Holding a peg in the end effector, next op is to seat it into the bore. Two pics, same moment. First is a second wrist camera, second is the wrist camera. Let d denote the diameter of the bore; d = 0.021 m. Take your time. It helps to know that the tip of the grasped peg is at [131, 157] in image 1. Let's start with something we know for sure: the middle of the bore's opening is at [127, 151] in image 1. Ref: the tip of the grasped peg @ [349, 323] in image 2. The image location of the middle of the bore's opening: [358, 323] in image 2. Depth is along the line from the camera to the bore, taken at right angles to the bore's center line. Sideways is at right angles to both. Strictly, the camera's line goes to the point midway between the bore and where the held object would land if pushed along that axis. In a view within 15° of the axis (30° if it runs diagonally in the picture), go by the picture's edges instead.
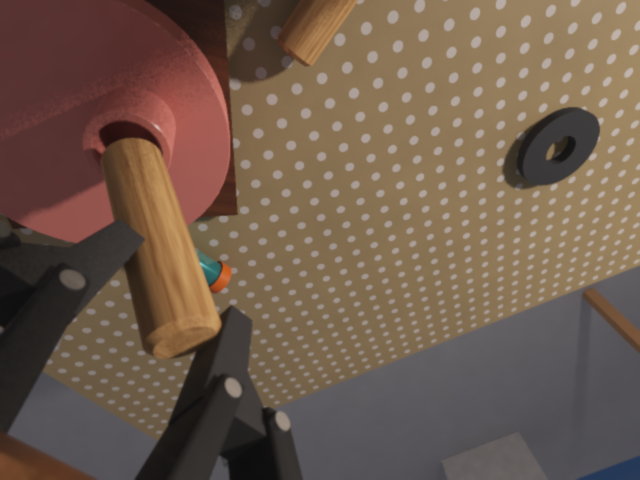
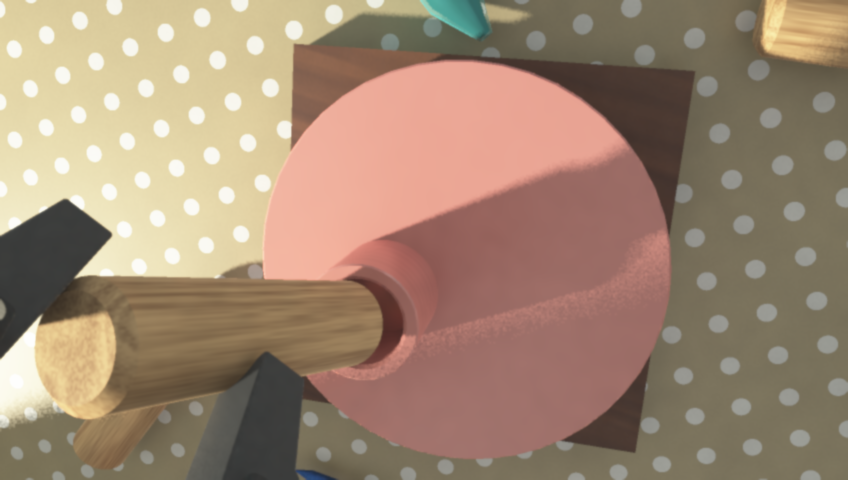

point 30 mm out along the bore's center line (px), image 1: [111, 197]
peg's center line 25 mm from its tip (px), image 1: [146, 209]
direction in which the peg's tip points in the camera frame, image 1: [-0.43, -0.75, 0.50]
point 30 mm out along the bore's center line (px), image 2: [313, 376]
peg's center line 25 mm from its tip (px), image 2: [284, 328]
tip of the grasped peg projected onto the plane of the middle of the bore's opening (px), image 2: [352, 318]
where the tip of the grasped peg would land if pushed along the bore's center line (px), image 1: [132, 154]
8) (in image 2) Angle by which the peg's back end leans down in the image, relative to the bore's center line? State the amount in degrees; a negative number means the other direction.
-15
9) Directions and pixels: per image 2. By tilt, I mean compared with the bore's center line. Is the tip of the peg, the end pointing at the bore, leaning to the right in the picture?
Yes
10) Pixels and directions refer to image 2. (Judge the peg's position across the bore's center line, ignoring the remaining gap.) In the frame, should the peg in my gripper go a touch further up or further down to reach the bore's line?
down
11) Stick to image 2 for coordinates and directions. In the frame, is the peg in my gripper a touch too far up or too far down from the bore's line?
up
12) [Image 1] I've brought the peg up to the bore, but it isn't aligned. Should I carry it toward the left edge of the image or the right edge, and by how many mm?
The left edge, 1.7 mm
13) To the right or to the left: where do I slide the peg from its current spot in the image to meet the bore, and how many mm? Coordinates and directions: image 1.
To the left, 1.7 mm
